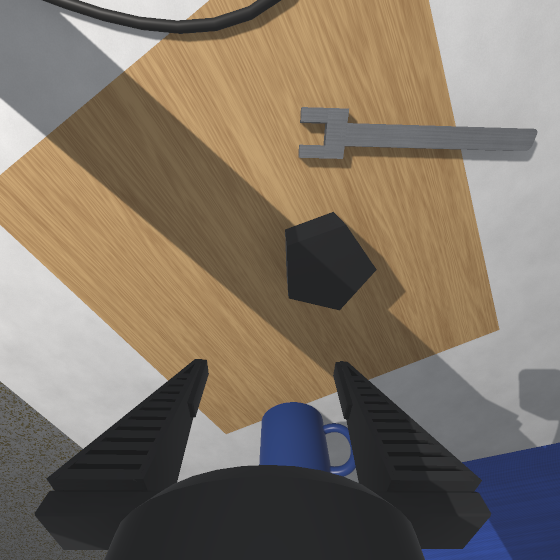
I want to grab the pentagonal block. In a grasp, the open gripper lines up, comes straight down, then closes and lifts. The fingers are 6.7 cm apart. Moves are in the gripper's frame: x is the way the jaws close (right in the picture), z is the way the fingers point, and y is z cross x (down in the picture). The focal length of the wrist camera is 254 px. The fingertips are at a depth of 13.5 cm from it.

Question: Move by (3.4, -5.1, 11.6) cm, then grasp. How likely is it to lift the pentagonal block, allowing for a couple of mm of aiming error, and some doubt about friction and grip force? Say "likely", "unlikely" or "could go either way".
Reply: could go either way
